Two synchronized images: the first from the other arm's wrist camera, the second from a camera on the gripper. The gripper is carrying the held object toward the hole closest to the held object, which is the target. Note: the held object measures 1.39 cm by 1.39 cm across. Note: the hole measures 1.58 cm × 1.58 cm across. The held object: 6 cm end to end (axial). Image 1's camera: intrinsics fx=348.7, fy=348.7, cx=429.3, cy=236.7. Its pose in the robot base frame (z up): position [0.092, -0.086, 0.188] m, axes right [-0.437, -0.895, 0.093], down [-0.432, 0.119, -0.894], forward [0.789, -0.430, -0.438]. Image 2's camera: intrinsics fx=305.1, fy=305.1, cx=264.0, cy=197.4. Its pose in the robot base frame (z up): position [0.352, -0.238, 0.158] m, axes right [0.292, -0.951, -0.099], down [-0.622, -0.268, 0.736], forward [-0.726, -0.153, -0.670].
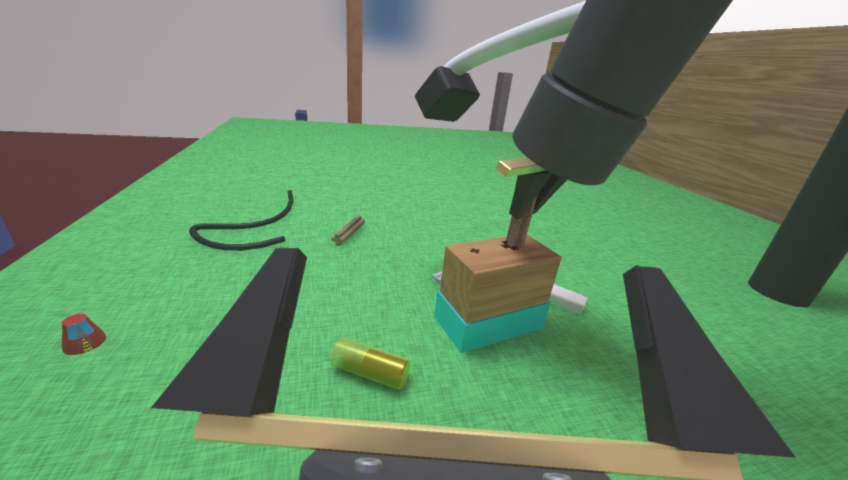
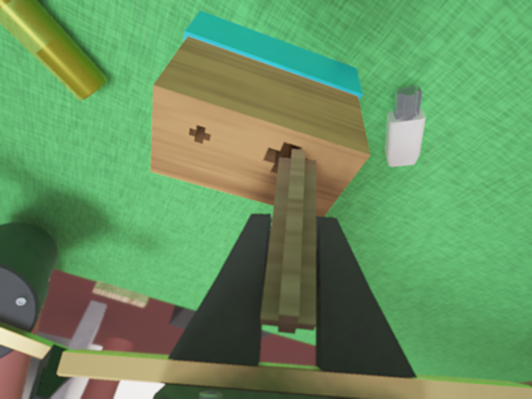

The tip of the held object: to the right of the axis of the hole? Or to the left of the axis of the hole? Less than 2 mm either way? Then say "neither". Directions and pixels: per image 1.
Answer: right
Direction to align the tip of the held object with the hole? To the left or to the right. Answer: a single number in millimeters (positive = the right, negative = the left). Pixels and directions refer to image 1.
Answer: -2.7
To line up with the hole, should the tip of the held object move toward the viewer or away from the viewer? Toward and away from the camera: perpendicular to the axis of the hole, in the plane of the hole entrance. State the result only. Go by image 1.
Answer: toward
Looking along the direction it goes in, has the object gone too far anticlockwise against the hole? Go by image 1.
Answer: Yes
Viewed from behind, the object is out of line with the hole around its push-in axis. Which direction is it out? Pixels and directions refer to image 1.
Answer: Counterclockwise
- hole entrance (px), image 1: [510, 245]
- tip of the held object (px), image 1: [514, 243]
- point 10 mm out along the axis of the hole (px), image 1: [513, 233]
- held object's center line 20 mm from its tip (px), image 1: [520, 220]
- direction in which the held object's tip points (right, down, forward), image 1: [-0.11, 0.88, 0.47]
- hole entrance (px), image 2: [285, 160]
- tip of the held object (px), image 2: [297, 163]
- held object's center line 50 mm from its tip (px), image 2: [289, 287]
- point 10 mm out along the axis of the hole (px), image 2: [284, 178]
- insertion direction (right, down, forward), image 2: [0.10, -0.74, 0.67]
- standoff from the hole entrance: 0.4 mm
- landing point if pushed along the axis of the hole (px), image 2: [297, 162]
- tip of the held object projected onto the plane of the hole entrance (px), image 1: [514, 243]
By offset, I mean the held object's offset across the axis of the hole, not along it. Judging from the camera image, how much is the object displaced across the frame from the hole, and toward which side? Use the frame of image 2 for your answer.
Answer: 4.5 mm toward the right
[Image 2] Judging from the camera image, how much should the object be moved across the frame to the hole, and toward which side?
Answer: 4.5 mm toward the left
